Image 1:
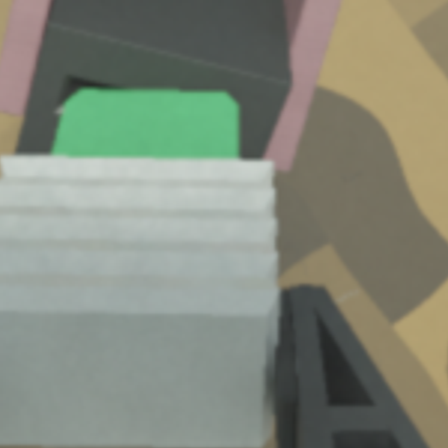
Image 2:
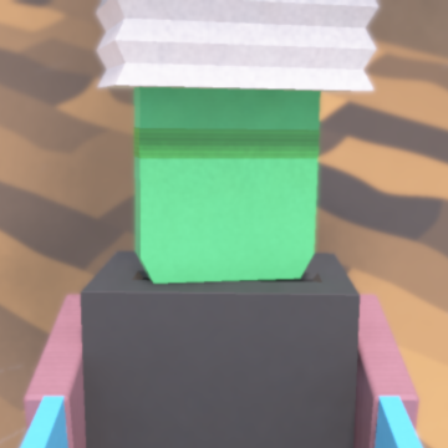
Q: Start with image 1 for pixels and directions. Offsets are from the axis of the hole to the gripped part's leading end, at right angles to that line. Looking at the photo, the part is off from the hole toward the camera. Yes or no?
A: Yes
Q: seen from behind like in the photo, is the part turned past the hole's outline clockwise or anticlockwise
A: anticlockwise
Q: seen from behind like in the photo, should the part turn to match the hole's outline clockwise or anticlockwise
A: clockwise
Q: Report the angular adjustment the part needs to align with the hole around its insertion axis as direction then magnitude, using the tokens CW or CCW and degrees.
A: CW 16
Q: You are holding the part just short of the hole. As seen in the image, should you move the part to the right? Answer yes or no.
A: No
